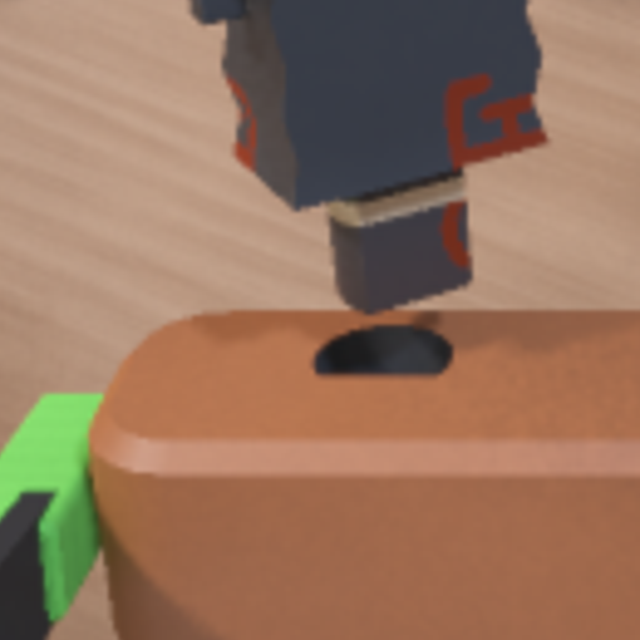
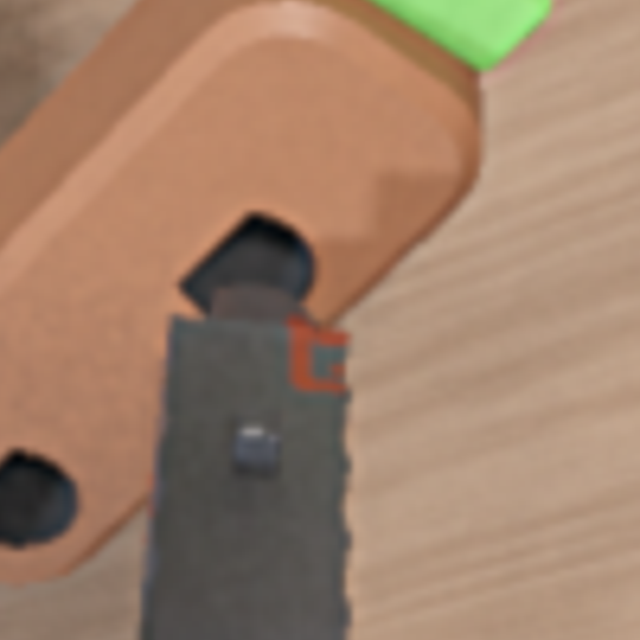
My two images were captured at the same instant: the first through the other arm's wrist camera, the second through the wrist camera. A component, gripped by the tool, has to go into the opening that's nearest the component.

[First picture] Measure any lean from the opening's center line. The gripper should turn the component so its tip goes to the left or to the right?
So the tip goes to the left.

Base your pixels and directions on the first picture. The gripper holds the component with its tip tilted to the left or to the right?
The tip is tilted to the right.

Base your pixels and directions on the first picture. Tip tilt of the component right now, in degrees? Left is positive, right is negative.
-2.0°

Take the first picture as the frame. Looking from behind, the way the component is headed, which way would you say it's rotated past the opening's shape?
Counterclockwise.

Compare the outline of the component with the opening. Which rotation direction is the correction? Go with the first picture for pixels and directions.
Clockwise

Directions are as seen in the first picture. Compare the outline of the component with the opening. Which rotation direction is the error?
Counterclockwise

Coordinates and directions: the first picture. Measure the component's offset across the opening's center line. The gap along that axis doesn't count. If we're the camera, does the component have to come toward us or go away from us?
toward us

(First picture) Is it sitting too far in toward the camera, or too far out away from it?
Too far out away from it

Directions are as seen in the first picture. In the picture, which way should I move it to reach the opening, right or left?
left
